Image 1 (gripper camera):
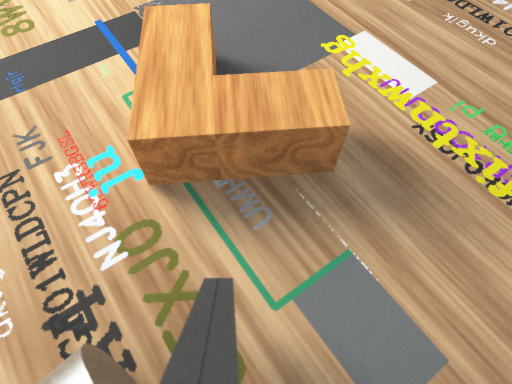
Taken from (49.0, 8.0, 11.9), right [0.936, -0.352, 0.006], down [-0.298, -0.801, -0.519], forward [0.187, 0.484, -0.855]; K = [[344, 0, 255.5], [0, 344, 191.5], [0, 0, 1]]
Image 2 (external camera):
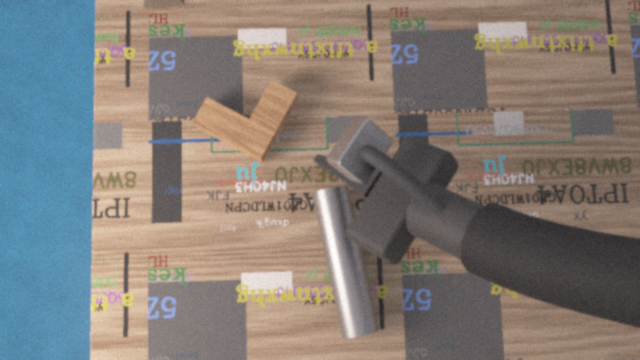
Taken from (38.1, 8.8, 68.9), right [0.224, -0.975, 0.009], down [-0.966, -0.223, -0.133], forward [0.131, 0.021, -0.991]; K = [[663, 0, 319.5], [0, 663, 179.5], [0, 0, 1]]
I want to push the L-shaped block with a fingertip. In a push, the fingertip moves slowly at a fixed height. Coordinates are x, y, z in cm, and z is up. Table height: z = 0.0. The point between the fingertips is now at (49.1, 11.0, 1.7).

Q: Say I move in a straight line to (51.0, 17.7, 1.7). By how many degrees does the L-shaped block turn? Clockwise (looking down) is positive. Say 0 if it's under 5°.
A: 0

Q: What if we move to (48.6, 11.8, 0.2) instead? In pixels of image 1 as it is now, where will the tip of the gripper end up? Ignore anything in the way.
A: (203, 284)

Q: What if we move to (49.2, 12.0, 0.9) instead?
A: (216, 266)

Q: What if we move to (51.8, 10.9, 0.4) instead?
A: (301, 273)

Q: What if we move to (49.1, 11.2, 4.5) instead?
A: (207, 246)

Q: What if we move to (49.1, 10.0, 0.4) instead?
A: (232, 328)
